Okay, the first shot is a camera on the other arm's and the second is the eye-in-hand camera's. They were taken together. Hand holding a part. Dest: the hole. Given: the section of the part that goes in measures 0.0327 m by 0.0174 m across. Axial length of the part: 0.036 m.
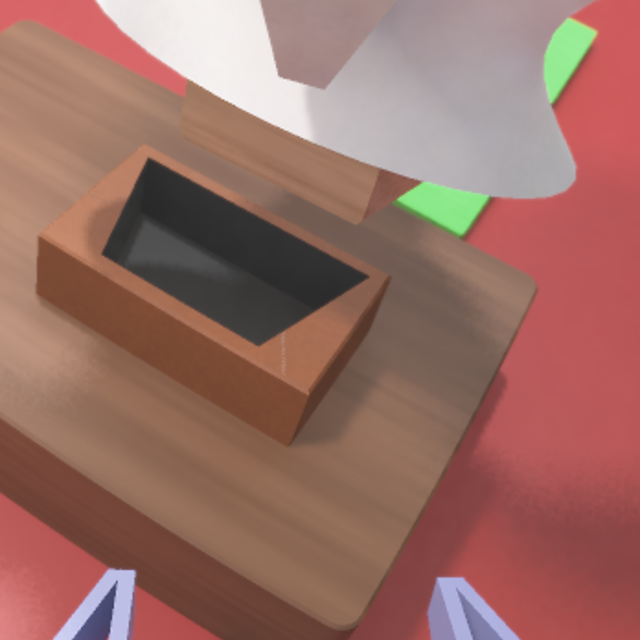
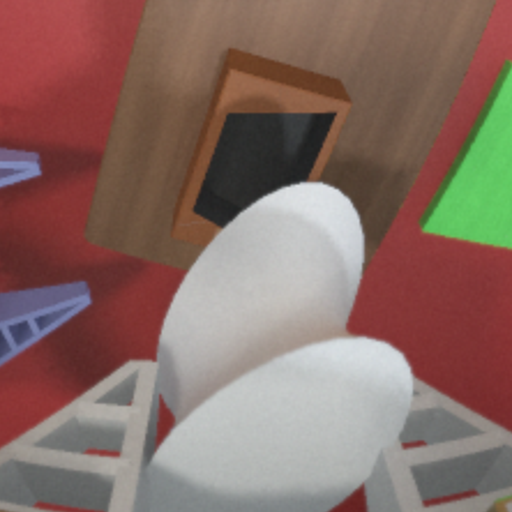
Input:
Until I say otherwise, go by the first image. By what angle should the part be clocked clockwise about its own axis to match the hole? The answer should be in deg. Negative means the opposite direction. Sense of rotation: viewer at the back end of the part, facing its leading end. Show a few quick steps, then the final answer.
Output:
Across its leading end, its midline runs from (187, 85) to (424, 200)
Matched to the hole, that would run from (188, 83) to (423, 202)
So it's rolled about 1° counterclockwise
So: 1

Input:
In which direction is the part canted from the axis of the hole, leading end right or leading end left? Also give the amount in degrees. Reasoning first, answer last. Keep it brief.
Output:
Leading end at (302, 141)
10 mm back along its center line: (321, 68)
If it were straight, that would be at (322, 68)
The difference has a component of 0.2 px left
At about 9.61 px/mm, that's 0.2 / 9.61 = 0.0 mm
Its back end leans asin(0.0 / 10) = 0° that way
So: 0°

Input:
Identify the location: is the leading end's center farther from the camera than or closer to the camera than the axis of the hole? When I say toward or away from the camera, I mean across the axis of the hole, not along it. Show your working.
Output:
The first image: leading end at (302, 141), hole at (218, 255)
The second image: leading end at (249, 286), hole at (256, 177)
Let g be the gap along the axis, d the offset away from the first image's camera, and s the offset to the right in the first image
s ≈ 6.4 mm
In the first image it looks 14.2 mm out along the axis: 0.69 g + 0.72 d - 0.03 s = 14.2
In the second image it looks -2.7 mm across the axis (right is positive): 1.0 d - 0.05 s = -2.7
Solving: g = 23.3 mm, d = -2.4 mm
So: closer

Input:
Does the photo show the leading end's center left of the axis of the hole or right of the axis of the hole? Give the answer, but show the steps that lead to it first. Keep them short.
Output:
Leading end at (302, 141), hole at (218, 255)
Gap along the axis ≈ 23.3 mm
Pushed straight in, it lands at (263, 280)
Its miss has a component of 50.3 px right
Scale that way ≈ 7.91 px/mm
Offset = 50.3 / 7.91 = 6.4 mm
So: right
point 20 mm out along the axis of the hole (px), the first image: (245, 136)
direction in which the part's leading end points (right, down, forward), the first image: [-0.14, 0.75, 0.64]
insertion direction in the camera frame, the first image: [-0.14, 0.75, 0.65]
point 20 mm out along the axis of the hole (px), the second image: (262, 243)
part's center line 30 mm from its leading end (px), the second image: (256, 443)
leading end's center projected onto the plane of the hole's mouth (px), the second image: (245, 205)
